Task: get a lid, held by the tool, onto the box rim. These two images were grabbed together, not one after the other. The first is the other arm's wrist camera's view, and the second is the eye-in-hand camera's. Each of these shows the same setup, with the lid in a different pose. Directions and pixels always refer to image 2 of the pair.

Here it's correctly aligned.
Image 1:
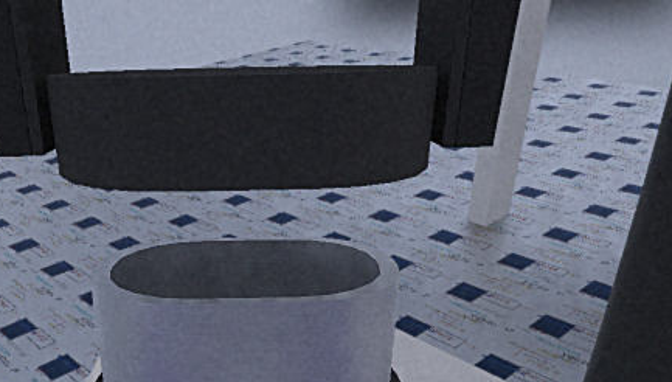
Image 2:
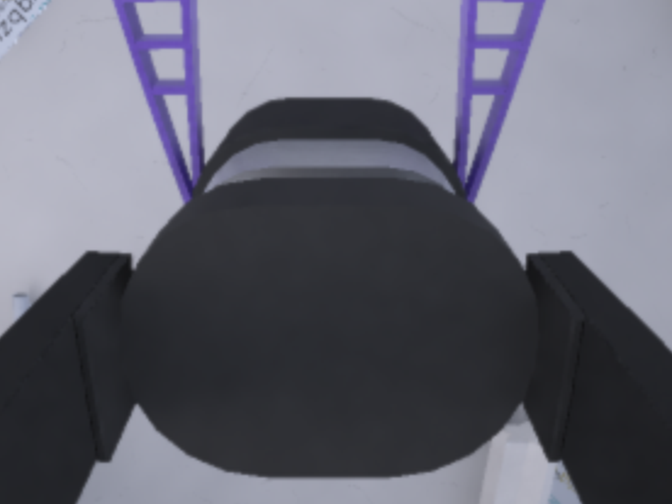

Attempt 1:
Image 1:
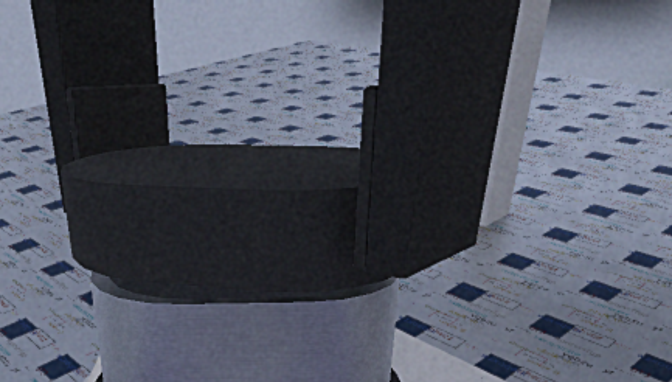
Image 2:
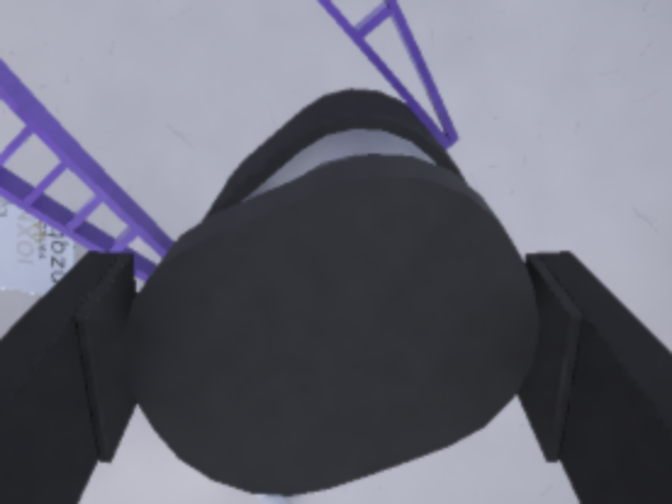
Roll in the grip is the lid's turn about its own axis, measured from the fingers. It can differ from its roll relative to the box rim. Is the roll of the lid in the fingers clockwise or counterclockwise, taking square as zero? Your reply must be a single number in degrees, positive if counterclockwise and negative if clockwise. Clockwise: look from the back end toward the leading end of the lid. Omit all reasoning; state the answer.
24.2
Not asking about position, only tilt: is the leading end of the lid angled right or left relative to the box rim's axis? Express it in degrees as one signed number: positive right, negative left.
0.0
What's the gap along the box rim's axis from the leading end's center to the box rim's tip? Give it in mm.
3.0 mm

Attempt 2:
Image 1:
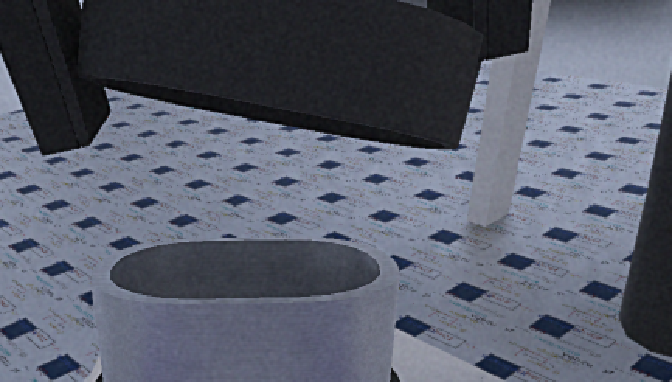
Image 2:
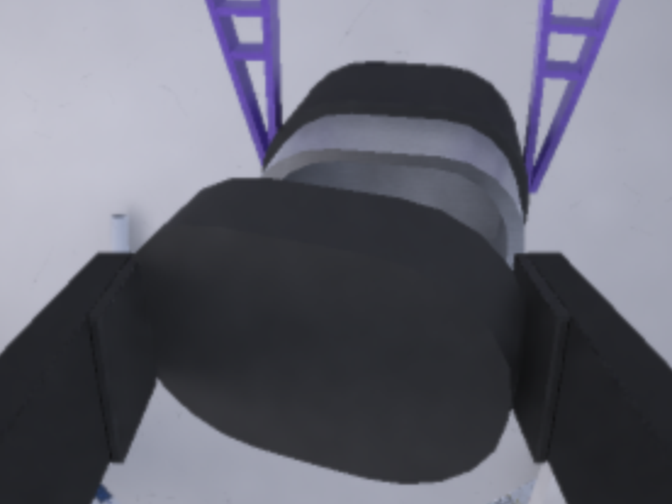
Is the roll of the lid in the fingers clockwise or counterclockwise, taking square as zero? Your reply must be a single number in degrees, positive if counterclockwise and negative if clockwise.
2.7
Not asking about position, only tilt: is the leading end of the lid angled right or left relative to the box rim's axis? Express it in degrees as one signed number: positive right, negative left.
9.4
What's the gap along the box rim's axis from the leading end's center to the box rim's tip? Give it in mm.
23.0 mm

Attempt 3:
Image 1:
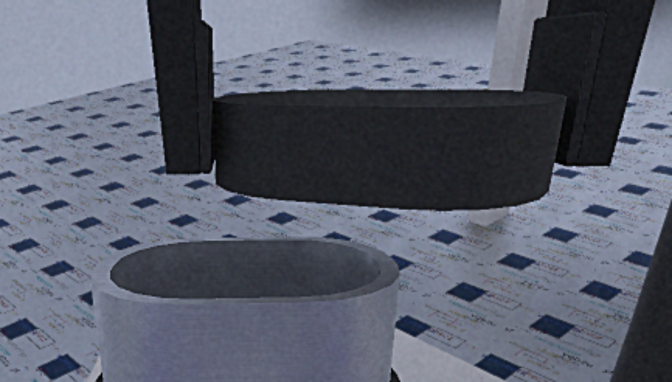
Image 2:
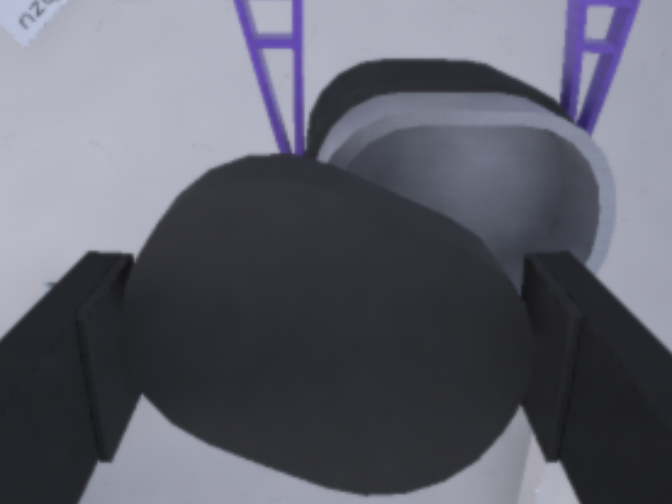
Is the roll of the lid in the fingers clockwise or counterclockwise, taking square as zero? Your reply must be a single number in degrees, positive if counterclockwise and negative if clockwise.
-24.8
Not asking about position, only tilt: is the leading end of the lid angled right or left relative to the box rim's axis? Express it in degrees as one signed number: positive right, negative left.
0.0
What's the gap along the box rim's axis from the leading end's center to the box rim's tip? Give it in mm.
11.4 mm

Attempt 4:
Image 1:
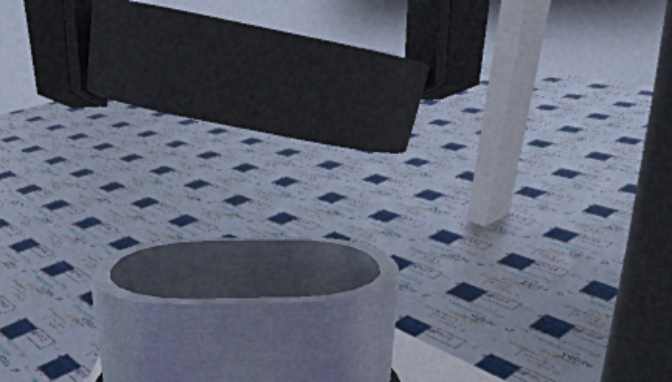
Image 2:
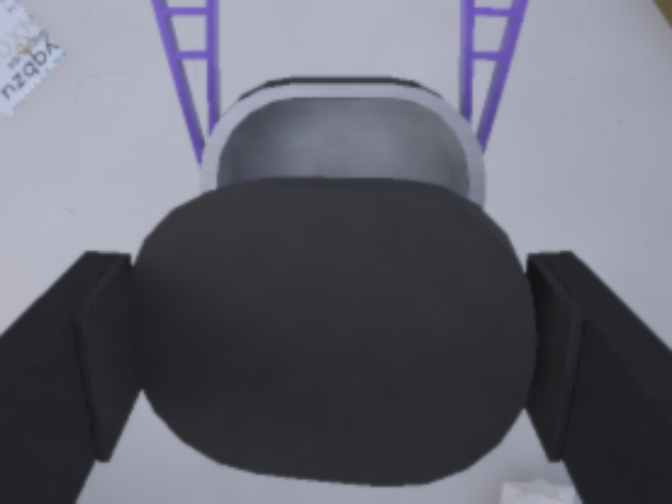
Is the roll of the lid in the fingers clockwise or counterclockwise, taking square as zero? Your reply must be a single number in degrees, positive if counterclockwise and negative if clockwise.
0.0
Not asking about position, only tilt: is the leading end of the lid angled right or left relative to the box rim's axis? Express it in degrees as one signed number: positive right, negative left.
11.5
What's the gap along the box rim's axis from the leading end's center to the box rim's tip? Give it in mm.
21.2 mm
